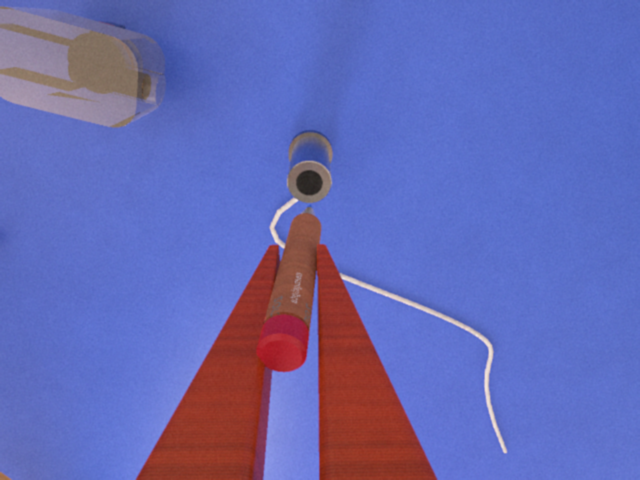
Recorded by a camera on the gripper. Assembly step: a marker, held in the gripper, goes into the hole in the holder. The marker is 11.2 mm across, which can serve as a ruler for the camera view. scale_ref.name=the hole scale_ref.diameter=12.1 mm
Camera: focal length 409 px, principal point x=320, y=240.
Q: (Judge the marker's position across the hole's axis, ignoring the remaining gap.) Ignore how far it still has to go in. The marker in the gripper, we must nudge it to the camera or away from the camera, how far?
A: To the camera, 2 mm.
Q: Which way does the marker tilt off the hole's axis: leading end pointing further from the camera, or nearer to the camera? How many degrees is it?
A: further, 0.1°
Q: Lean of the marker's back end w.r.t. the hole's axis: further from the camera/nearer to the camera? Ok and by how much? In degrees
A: nearer, 0.1°
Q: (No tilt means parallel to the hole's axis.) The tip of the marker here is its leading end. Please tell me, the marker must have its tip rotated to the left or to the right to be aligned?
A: To the left.
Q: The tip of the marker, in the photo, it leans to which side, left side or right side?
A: right
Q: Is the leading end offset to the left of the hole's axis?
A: no
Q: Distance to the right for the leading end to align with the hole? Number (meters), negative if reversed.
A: -0.001
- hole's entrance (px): x=309, y=183
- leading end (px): x=310, y=205
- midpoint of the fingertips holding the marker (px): x=298, y=255
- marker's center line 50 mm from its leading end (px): x=297, y=271
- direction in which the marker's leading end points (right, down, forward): [0.05, -0.46, 0.89]
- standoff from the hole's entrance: 0.021 m
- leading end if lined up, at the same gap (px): x=308, y=201
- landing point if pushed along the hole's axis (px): x=310, y=187
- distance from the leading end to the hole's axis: 0.002 m
